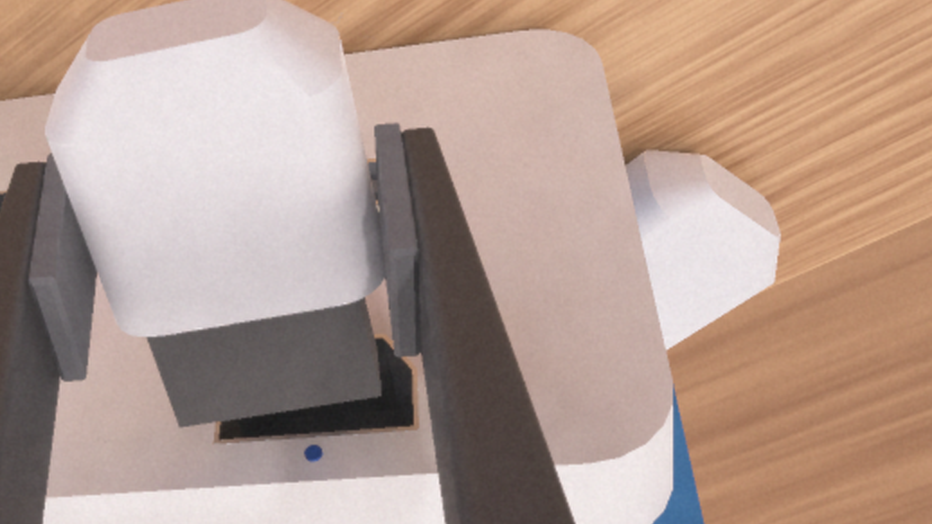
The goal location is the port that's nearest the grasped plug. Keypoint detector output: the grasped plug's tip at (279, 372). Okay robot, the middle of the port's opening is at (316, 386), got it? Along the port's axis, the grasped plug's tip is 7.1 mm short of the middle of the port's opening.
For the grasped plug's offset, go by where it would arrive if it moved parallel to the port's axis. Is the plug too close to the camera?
Yes.
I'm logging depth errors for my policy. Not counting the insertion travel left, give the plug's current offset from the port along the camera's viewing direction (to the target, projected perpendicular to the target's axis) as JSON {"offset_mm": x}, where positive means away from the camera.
{"offset_mm": -2.5}
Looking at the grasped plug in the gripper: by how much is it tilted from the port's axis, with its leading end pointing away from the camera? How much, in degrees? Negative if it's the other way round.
-8.3
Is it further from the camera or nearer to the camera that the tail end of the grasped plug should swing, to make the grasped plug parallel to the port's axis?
nearer
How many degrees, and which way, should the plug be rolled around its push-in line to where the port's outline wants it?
4.9° clockwise.
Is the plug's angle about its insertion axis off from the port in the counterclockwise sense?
Yes.
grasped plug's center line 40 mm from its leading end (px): (186, 56)
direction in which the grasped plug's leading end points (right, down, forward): [0.24, 0.81, 0.53]
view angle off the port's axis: 40.0°
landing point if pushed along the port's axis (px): (292, 412)
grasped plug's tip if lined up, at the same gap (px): (305, 346)
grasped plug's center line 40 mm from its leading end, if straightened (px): (190, 89)
